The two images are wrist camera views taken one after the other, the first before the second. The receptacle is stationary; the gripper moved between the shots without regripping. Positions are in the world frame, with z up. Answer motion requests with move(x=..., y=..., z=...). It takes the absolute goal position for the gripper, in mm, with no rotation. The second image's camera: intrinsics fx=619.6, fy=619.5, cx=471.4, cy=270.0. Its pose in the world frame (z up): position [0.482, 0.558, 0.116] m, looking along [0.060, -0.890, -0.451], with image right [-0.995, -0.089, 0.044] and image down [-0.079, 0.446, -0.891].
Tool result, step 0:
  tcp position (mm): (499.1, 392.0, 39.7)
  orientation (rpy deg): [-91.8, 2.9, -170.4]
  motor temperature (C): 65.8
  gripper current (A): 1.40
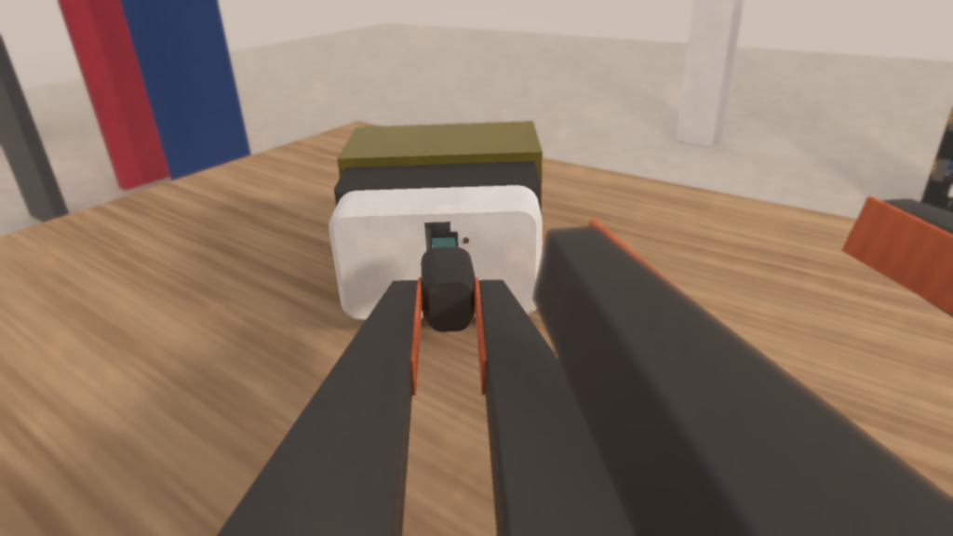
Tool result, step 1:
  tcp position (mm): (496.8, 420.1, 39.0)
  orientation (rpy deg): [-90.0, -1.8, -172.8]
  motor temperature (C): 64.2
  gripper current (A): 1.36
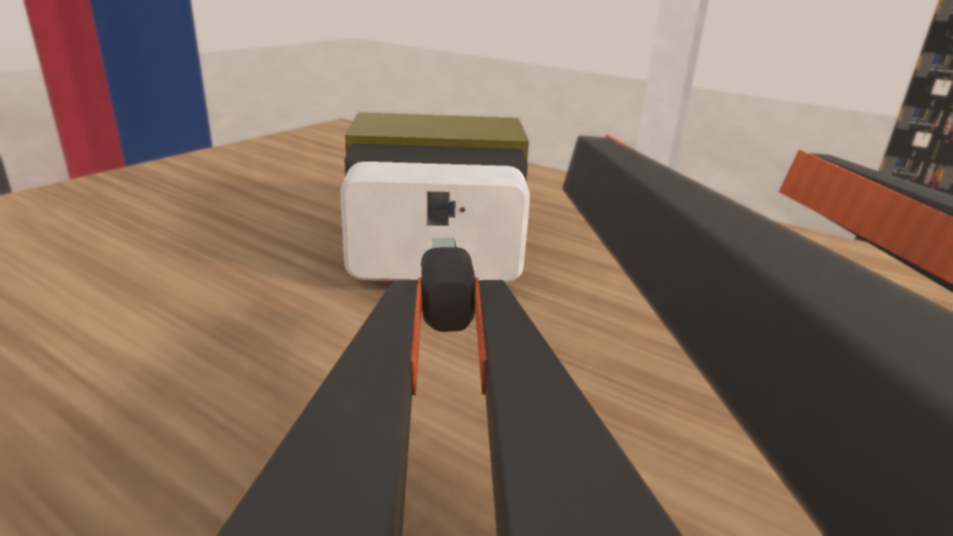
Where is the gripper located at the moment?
(496.8, 420.1, 39.0)

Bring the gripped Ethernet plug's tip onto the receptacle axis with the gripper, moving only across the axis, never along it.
move(x=498.9, y=420.4, z=38.6)

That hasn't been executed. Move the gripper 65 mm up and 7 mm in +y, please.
move(x=496.8, y=427.1, z=104.0)

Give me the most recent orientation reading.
[-90.0, -1.8, -172.8]

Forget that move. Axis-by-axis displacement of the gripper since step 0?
(-2.3, 28.1, -0.7)
